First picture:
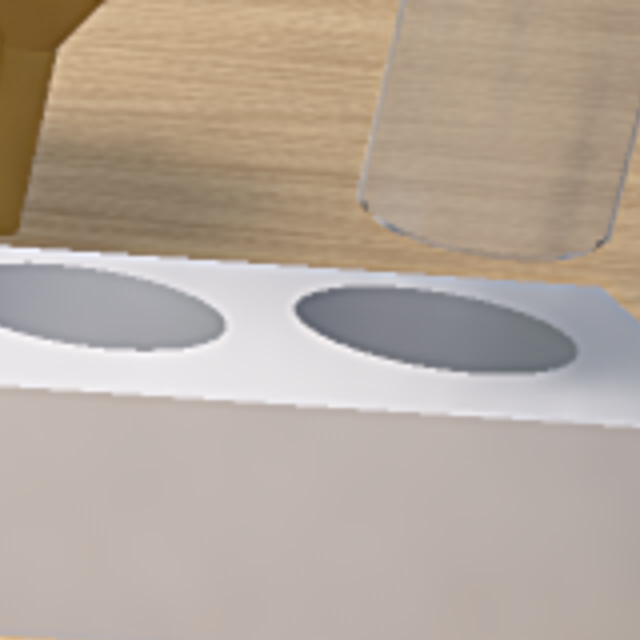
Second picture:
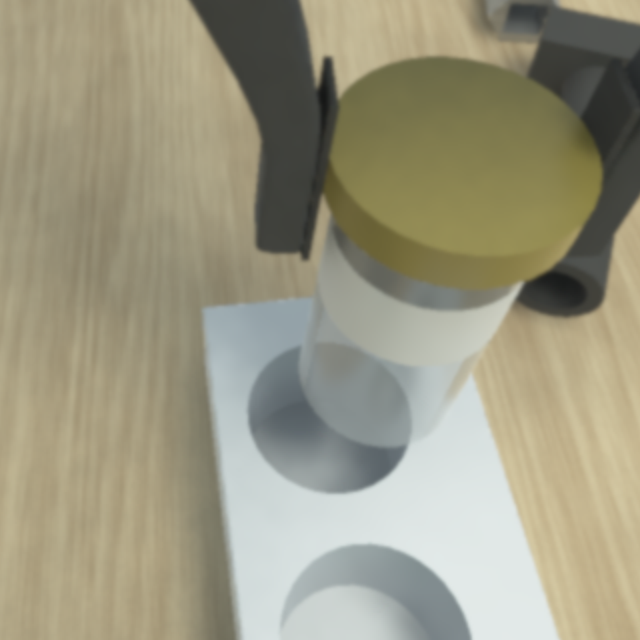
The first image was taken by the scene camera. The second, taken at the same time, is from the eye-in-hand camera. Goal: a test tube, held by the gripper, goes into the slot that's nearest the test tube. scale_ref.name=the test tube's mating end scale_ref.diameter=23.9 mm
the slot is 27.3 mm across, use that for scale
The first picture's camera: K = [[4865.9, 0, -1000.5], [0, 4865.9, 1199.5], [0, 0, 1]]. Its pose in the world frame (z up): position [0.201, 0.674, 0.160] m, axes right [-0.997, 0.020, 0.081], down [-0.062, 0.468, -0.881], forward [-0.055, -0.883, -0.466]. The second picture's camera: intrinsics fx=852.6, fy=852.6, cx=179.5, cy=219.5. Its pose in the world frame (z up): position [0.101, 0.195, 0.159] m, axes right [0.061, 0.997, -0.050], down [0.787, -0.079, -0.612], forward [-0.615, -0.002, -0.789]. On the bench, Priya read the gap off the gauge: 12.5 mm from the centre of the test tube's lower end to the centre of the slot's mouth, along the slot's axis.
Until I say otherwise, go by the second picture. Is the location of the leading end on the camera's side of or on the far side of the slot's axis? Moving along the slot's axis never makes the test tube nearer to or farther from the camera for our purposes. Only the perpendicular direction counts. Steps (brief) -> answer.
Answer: The second picture: leading end at (375, 376), slot at (328, 413)
The first picture: leading end at (481, 222), slot at (435, 329)
Let g be the gap along the axis, d the offset away from the second picture's camera, and s the offset to the right in the second picture
s ≈ 5.7 mm
In the second picture it looks 7.3 mm out along the axis: 0.43 g + 0.9 d - 0.04 s = 7.3
In the first picture it looks 10.5 mm out along the axis: 0.96 g - 0.01 d - 0.27 s = 10.5
Solving: g = 12.6 mm, d = 2.4 mm
Answer: far side
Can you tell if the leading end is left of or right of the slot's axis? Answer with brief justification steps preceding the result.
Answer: Leading end at (375, 376), slot at (328, 413)
Gap along the axis ≈ 12.5 mm
Pushed straight in, it lands at (365, 411)
Its miss has a component of 35.1 px right
Scale that way ≈ 6.15 px/mm
Offset = 35.1 / 6.15 = 5.7 mm
Answer: right
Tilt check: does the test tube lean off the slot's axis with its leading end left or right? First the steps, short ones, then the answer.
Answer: Leading end at (375, 376)
50 mm back along its center line: (455, 163)
If it were straight, that would be at (434, 163)
The difference has a component of 20.2 px right
At about 9.5 px/mm, that's 20.2 / 9.5 = 2.1 mm
Its back end leans asin(2.1 / 50) = 2° that way, so its leading end points left
Answer: left
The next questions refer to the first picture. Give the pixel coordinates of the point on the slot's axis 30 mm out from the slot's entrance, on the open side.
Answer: (504, 24)
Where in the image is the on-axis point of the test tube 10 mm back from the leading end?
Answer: (505, 120)
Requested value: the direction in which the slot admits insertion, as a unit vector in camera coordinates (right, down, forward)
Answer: [-0.08, 0.88, 0.47]
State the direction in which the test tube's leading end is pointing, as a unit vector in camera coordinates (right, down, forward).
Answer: [-0.08, 0.86, 0.50]
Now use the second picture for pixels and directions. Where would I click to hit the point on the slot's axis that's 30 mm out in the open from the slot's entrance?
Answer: (347, 321)
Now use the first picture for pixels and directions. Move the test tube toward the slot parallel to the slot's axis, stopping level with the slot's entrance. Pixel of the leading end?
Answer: (452, 348)
